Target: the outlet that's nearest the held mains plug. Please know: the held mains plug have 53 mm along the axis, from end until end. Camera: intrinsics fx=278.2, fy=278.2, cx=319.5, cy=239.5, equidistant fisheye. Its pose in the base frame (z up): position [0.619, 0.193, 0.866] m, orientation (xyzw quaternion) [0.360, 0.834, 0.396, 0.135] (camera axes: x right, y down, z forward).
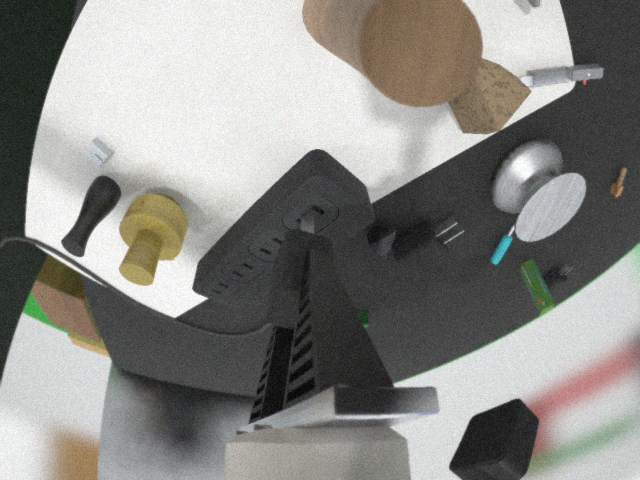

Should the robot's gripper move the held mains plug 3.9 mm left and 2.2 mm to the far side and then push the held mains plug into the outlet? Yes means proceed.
No. That move goes the wrong way. Swing the held mains plug's rear end 3 degrees right and 4 degrees to the far side, pivoting on its tip. Twist it 21 degrees clockwise, as seen from its rear end. Shift the held mains plug 3.9 mm right and 2.2 mm to the far side. Then push it straight in.
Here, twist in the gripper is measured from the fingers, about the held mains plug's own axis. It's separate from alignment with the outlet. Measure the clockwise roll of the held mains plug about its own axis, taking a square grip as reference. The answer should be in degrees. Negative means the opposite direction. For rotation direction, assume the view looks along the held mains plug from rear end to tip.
0
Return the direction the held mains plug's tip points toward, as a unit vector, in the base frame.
[0.01, 0.08, -1.00]
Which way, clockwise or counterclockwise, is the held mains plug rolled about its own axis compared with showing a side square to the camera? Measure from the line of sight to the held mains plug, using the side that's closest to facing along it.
clockwise
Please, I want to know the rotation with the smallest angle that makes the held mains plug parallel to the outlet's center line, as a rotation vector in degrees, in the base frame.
[-5, 1, 0]
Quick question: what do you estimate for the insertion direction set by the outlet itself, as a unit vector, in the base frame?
[0.00, 0.00, -1.00]
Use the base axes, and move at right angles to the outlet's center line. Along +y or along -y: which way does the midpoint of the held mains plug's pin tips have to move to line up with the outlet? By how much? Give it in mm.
+y, 4.3 mm
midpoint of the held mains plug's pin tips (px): (302, 224)
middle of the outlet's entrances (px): (310, 216)
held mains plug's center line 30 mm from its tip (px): (300, 270)
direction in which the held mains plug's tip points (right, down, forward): [-0.01, -0.72, 0.70]
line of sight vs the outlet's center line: 45 degrees
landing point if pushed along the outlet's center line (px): (302, 214)
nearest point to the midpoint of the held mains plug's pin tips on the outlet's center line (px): (310, 226)
